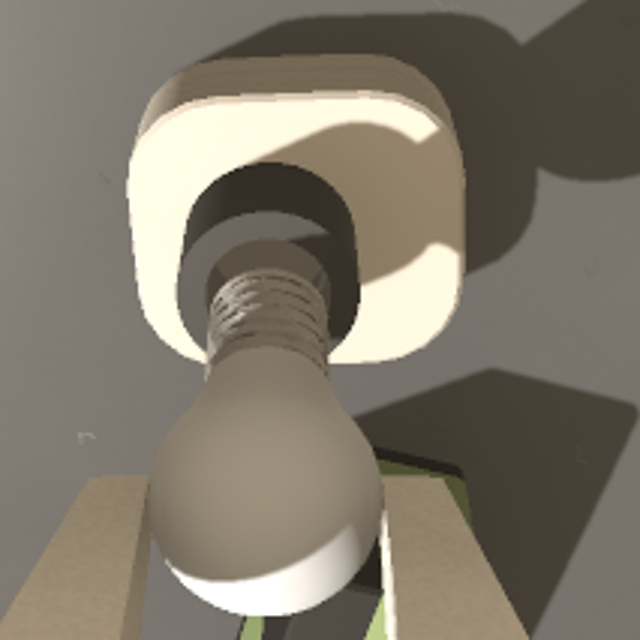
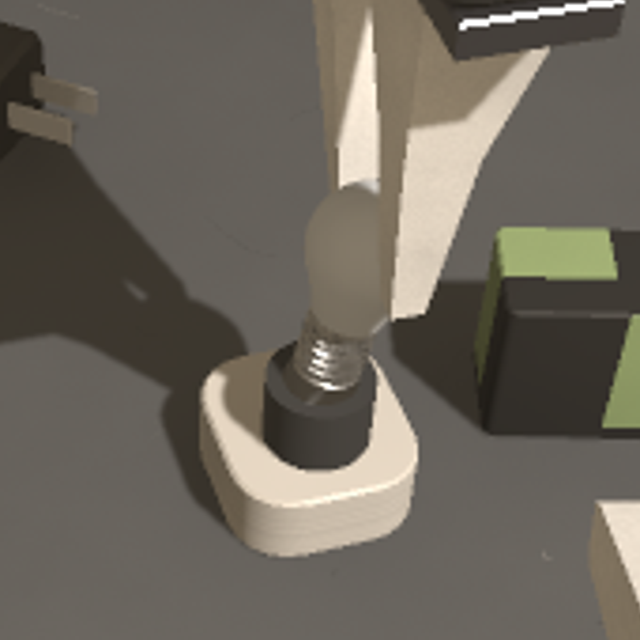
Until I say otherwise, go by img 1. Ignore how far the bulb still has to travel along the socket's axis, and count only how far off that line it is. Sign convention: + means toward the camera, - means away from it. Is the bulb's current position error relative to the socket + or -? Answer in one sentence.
The error is -.

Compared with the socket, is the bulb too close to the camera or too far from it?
Too far

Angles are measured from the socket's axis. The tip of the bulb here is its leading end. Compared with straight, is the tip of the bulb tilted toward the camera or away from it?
The tip is tilted 12° toward the camera.

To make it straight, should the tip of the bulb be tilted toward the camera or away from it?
The tip should be tilted 12° away from the camera.
